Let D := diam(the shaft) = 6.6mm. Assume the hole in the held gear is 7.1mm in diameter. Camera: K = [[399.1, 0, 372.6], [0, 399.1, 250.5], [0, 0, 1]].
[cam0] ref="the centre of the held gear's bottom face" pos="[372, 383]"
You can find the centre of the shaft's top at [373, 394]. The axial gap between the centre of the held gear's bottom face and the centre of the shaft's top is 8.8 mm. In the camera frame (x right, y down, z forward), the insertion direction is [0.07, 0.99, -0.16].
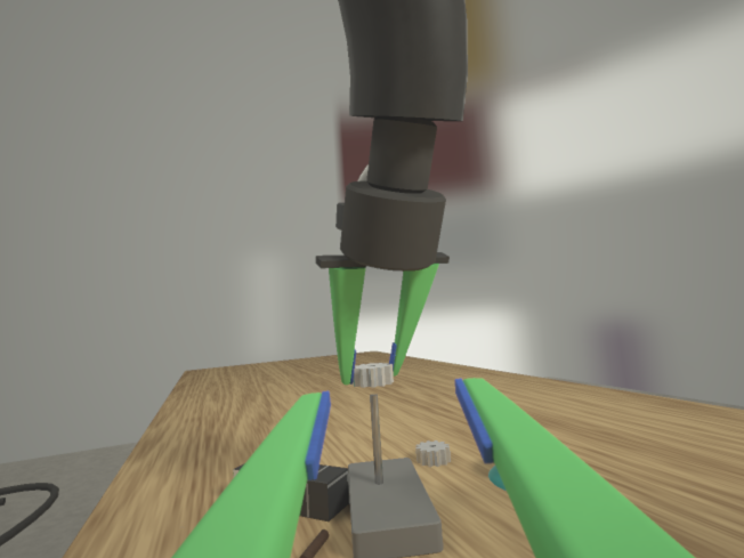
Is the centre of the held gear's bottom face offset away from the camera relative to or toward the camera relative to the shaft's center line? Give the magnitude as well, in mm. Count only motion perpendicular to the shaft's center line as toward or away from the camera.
Can't tell exactly from this view: probably between 17.0 mm toward and 2.0 mm away. I'd look again from closer, or from another side.

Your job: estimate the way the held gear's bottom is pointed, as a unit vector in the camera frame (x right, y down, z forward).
[0.07, 0.99, -0.15]

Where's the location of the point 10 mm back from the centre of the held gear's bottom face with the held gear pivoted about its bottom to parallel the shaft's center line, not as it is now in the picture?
[371, 370]

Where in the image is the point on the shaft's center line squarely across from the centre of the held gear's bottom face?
[372, 383]

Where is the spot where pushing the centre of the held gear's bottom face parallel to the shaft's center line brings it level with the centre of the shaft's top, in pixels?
[373, 394]
